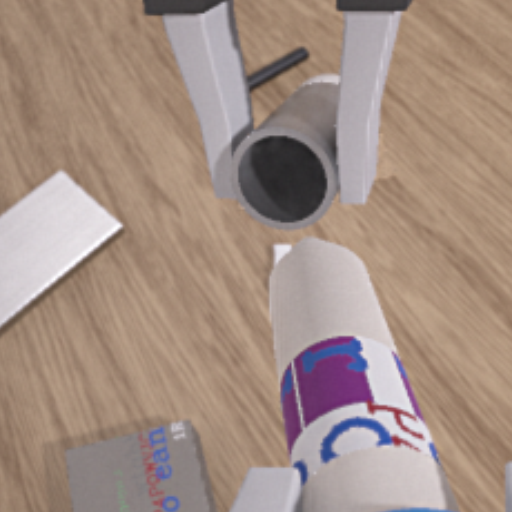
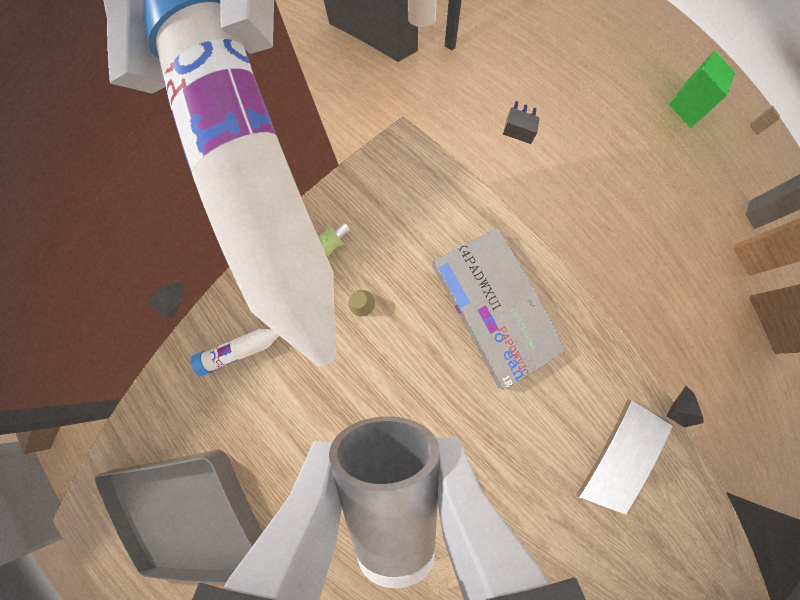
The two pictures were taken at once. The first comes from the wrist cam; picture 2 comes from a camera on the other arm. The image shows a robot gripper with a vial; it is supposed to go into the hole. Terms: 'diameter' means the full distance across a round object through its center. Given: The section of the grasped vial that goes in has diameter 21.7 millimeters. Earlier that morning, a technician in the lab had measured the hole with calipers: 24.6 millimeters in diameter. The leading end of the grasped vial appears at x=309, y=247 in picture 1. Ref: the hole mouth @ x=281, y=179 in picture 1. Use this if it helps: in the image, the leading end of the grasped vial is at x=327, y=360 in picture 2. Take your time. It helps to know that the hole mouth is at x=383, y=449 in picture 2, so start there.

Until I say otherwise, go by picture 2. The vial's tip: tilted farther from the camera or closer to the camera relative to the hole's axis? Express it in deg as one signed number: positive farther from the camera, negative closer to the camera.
-4

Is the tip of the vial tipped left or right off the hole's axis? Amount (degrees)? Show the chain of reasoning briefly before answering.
Tip at x=327, y=360
50 mm back along its center line: x=241, y=173
If it were straight, that would be at x=307, y=150
The difference has a component of 70.1 px left
At about 4.33 px/mm, that's 70.1 / 4.33 = 16.2 mm
Its rear end leans asin(16.2 / 50) = 19° that way, so its tip points right
=> Right, 19 deg

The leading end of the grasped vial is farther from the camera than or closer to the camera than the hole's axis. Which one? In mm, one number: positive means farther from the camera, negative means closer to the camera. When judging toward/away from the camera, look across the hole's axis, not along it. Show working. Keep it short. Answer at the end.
Picture 2: tip at x=327, y=360, hole at x=383, y=449
Picture 1: tip at x=309, y=247, hole at x=281, y=179
Let g be the gap along the axis, d the offset away from picture 2's camera, and s the offset to the right in picture 2
s ≈ -11.3 mm
In picture 2 it looks 22.9 mm out along the axis: 0.72 g + 0.69 d + 0.06 s = 22.9
In picture 1 it looks 14.6 mm across the axis (right is positive): 0.74 d - 0.67 s = 14.6
Solving: g = 23.6 mm, d = 9.5 mm
=> 9.5
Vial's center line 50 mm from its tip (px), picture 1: x=339, y=372
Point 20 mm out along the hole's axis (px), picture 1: x=259, y=209
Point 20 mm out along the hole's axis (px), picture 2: x=377, y=387
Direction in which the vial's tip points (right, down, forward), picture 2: [0.37, 0.89, 0.28]
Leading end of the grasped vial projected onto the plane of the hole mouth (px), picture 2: x=339, y=432
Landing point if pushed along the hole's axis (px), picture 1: x=330, y=207
